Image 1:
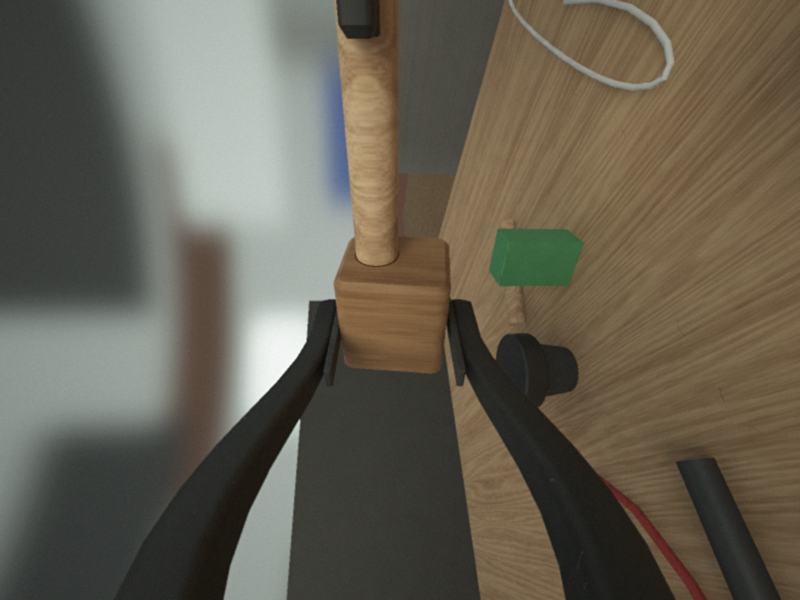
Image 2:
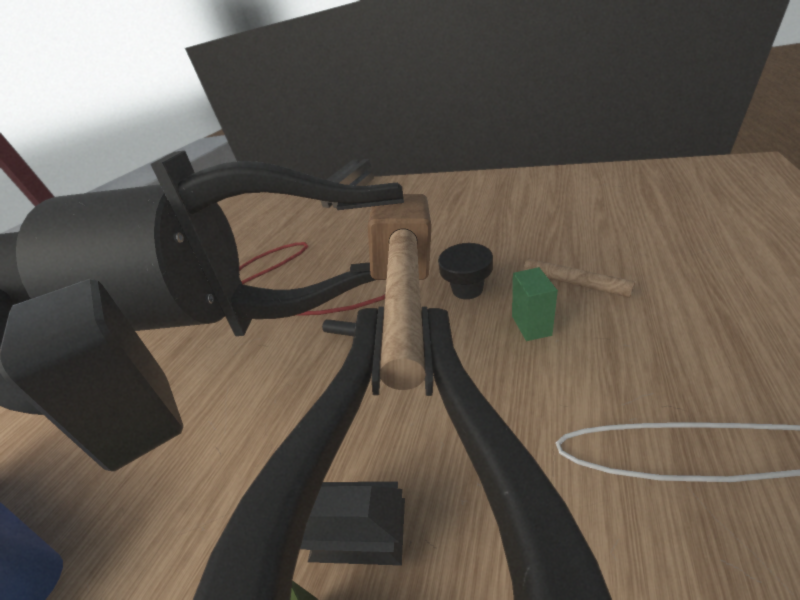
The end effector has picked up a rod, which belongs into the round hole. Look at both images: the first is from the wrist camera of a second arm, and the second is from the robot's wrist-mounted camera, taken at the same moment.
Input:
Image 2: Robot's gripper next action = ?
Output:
It's lined up and straight, so push it straight in.
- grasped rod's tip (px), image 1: (377, 253)
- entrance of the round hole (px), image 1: (377, 254)
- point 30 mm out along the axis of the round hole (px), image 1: (372, 146)
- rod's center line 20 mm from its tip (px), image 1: (374, 187)
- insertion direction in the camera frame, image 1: [0.00, 0.77, 0.64]
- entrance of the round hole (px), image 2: (403, 241)
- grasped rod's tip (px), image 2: (403, 242)
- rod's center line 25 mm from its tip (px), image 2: (402, 271)
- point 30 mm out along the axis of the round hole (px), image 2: (402, 277)
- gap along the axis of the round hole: 0 mm
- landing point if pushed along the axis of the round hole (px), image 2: (403, 241)
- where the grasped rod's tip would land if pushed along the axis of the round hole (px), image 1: (377, 254)
